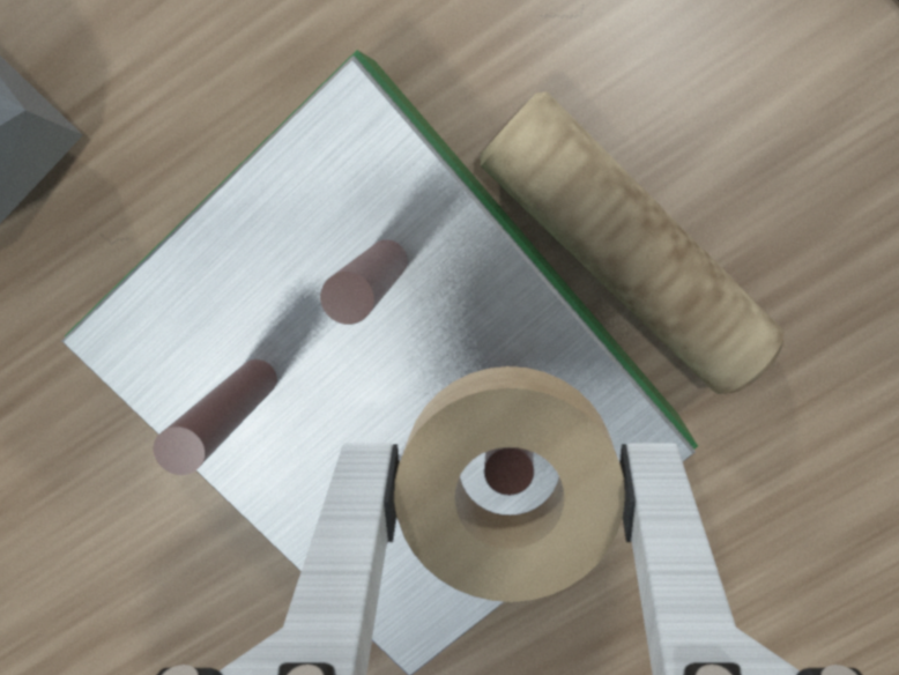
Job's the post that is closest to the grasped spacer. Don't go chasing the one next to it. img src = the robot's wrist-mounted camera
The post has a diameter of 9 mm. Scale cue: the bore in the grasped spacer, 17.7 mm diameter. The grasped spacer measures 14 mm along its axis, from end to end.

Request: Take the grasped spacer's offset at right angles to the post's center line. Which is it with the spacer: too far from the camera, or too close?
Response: Too close to the camera, 1 mm.

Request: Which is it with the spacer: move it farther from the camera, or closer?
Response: Move it farther from the camera, 1 mm.

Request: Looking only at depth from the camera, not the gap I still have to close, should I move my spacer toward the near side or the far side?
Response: Toward the far side.
